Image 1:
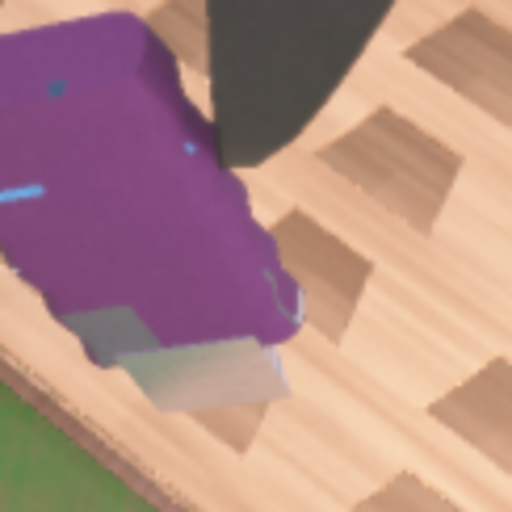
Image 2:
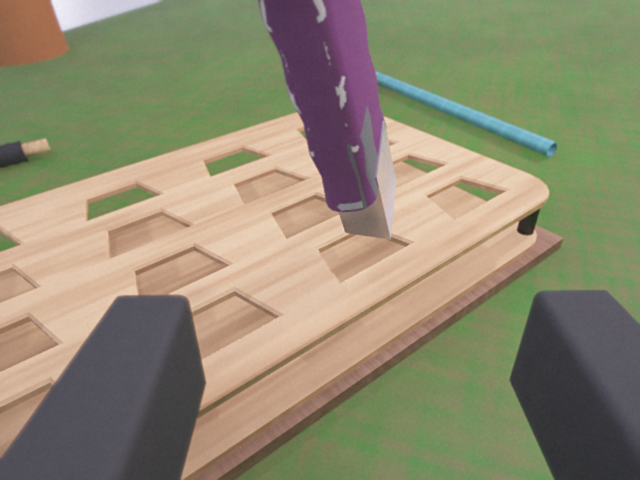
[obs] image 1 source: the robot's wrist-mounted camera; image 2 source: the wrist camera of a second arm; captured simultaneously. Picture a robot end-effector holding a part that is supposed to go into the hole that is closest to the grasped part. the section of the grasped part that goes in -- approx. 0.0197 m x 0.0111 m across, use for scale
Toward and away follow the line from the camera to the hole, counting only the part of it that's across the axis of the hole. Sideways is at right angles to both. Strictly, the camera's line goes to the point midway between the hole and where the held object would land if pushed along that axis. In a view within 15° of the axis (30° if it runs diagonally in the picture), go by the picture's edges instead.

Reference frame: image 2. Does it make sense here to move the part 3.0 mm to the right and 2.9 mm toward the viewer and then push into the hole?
Not yet. That move goes the wrong way. Tilt the part's tail end 12° to the right and 11° away from the viewer, pivoting on its leading end. Twist it 41° clockwise, as seen from its tail end. Shift the part 3.0 mm to the left and 2.9 mm toward the viewer. Then guide it straight in.
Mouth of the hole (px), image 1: (212, 374)
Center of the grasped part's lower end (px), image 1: (228, 373)
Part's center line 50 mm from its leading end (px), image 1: (94, 183)
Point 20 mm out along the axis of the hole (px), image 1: (194, 332)
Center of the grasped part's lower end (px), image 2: (371, 212)
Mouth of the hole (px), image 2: (358, 247)
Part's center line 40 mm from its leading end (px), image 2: (330, 56)
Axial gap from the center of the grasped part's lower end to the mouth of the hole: 8.5 mm
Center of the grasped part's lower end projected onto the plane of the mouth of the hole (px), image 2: (370, 240)
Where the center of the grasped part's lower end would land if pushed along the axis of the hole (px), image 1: (234, 390)
